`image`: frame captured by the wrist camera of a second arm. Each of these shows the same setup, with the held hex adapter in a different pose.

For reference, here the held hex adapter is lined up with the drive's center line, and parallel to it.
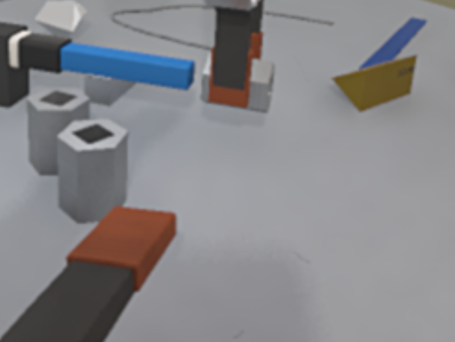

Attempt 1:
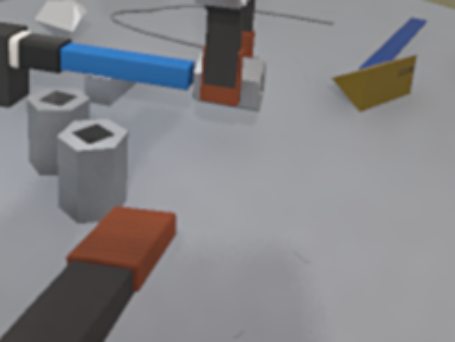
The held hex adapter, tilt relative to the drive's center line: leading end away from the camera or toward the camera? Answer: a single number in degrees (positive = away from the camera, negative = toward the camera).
0
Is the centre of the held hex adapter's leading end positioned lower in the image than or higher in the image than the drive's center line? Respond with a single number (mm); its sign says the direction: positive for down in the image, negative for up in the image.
0.0
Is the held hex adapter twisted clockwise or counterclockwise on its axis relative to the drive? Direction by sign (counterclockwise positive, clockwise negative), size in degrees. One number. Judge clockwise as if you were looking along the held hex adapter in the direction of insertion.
0
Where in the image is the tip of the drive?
(191, 75)
